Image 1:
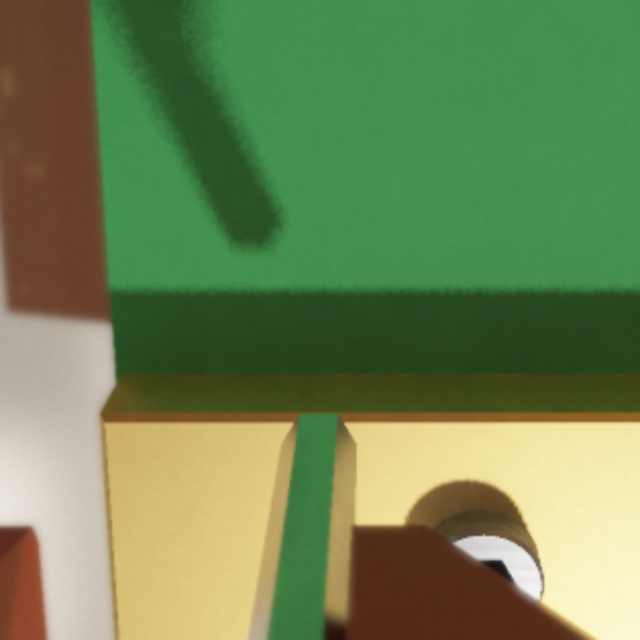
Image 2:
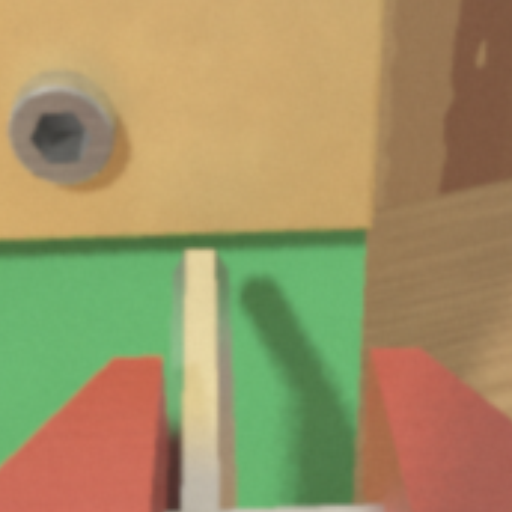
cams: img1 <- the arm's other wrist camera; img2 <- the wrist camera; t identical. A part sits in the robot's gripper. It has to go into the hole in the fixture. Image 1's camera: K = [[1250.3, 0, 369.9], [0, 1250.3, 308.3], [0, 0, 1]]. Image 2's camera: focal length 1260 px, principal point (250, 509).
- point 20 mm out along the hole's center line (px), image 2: (44, 231)
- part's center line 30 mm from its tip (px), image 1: (300, 629)
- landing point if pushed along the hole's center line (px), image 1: (320, 431)
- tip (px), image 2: (201, 269)
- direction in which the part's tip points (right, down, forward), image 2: [-0.03, -0.67, 0.74]
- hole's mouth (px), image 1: (482, 588)
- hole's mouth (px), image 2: (60, 138)
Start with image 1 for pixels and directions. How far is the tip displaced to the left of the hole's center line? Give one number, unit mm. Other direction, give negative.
13.8
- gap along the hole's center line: 2.5 mm
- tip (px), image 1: (319, 442)
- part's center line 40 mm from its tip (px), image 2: (201, 499)
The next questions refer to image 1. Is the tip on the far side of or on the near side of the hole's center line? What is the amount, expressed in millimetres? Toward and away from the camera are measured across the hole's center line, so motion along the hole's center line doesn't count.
near side, 16.4 mm
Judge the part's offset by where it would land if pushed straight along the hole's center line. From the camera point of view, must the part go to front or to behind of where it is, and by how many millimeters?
To behind, 16.4 mm
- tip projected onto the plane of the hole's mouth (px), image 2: (201, 258)
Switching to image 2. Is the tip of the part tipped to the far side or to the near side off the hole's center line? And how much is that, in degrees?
0°
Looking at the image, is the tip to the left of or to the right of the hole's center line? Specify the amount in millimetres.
right, 16.9 mm
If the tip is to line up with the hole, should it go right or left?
left
